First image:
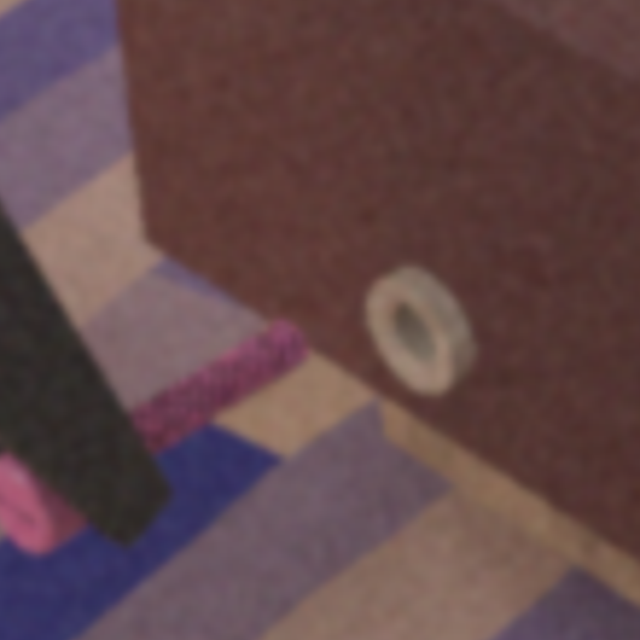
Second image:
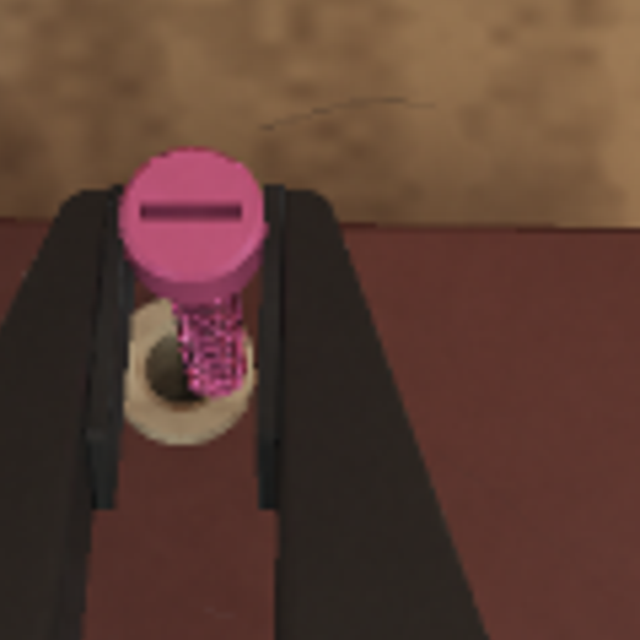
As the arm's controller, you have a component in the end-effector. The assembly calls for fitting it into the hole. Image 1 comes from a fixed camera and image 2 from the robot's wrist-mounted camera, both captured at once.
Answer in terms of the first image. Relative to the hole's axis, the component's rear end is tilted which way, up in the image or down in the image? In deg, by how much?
Down, 1 degree
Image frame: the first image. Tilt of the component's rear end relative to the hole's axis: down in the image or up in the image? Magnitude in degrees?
Down, 1 degree
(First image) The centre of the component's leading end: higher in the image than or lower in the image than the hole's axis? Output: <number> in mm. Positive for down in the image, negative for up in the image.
-4
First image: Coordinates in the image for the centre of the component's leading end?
(291, 342)
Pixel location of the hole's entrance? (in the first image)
(409, 337)
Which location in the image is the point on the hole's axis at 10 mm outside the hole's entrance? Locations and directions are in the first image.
(311, 393)
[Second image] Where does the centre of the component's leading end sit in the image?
(216, 369)
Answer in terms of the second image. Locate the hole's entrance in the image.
(181, 365)
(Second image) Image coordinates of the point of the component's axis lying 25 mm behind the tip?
(193, 225)
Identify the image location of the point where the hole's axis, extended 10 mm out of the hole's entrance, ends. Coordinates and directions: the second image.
(174, 319)
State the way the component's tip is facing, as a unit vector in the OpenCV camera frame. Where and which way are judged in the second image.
[0.00, 0.31, 0.95]
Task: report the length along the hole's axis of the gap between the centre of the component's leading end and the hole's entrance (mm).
9 mm
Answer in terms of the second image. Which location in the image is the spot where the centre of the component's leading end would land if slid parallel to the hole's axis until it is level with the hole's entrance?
(220, 409)
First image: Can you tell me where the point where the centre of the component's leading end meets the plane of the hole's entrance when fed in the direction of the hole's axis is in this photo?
(383, 291)
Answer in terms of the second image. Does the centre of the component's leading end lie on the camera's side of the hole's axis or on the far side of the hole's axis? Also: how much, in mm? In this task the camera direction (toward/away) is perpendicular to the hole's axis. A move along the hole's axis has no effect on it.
Camera's side, 3 mm
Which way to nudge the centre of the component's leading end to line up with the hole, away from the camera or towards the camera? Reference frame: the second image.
Away
